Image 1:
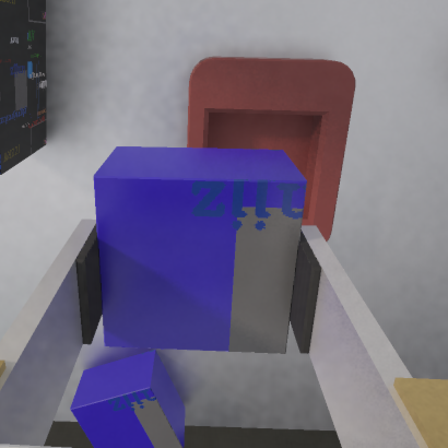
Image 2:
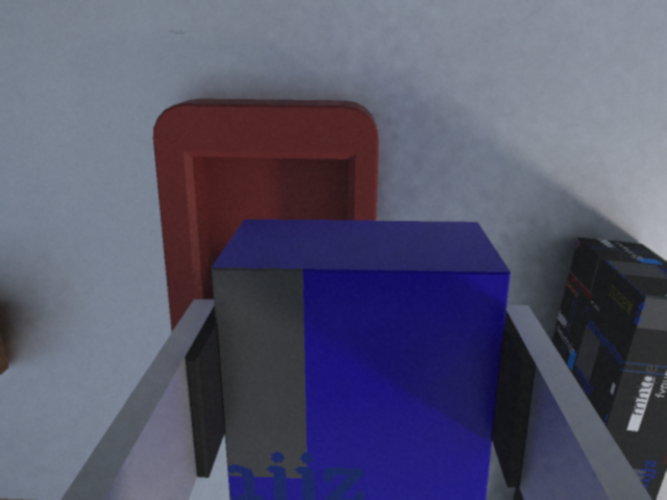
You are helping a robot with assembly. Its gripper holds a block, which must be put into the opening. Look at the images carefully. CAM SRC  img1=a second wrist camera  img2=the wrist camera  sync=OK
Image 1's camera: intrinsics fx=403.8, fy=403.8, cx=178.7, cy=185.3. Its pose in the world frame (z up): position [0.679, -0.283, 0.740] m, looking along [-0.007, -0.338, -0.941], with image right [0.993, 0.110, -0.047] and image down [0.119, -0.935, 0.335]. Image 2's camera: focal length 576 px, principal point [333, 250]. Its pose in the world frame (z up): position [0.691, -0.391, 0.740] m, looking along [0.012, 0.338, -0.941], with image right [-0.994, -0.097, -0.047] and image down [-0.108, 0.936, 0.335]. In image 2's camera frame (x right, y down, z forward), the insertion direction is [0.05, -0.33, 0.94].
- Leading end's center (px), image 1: [197, 222]
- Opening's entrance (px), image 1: [261, 169]
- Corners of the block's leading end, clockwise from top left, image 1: [117, 145], [282, 149], [268, 291], [123, 286]
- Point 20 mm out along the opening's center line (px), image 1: [268, 184]
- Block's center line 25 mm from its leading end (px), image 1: [196, 266]
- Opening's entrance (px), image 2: [271, 234]
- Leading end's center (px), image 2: [358, 324]
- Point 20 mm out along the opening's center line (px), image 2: [260, 256]
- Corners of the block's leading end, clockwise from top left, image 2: [244, 218], [477, 221], [460, 419], [255, 413]
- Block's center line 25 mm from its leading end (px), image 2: [357, 389]
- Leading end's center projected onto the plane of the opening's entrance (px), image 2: [359, 237]
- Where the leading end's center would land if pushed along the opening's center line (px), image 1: [197, 166]
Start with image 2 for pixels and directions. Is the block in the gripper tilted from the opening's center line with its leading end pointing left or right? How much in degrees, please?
0°
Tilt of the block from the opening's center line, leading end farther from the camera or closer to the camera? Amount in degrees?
0°
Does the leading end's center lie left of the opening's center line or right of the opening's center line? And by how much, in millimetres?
Right, 27 mm
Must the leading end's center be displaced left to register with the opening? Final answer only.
Yes
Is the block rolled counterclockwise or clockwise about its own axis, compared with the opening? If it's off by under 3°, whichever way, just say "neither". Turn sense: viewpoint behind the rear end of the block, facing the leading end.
neither
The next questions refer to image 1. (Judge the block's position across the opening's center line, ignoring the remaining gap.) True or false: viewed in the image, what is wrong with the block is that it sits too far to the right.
False
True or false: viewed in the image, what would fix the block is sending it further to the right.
True
